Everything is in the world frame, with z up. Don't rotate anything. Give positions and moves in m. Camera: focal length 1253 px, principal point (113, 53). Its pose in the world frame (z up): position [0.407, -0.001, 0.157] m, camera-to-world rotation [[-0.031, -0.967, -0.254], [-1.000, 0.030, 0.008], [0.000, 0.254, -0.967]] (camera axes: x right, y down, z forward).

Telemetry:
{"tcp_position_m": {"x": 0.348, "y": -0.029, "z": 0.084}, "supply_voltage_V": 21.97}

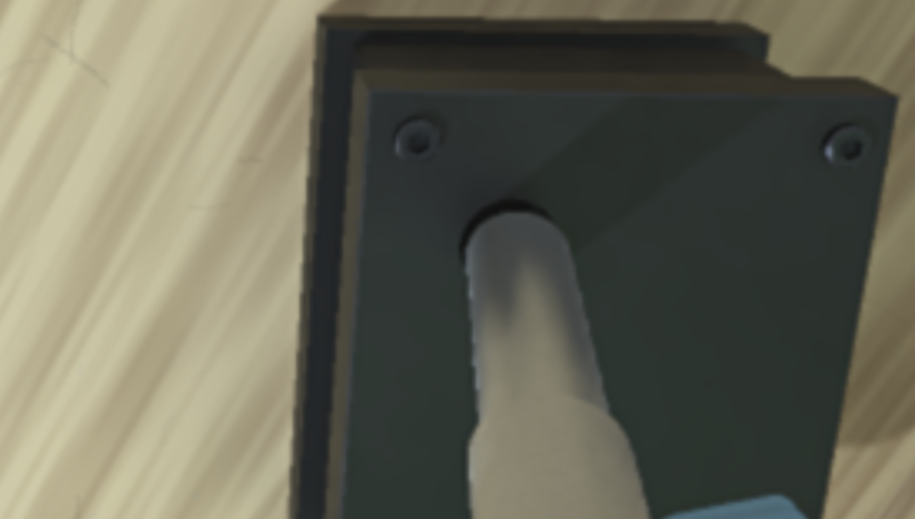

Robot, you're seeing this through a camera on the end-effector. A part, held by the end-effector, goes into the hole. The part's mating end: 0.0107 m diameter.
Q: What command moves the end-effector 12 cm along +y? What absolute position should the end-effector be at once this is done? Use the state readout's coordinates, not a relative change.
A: {"x": 0.348, "y": 0.091, "z": 0.084}
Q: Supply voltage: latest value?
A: 21.97 V
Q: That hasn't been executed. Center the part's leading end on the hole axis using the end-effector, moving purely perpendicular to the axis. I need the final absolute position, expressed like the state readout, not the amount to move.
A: {"x": 0.348, "y": -0.029, "z": 0.084}
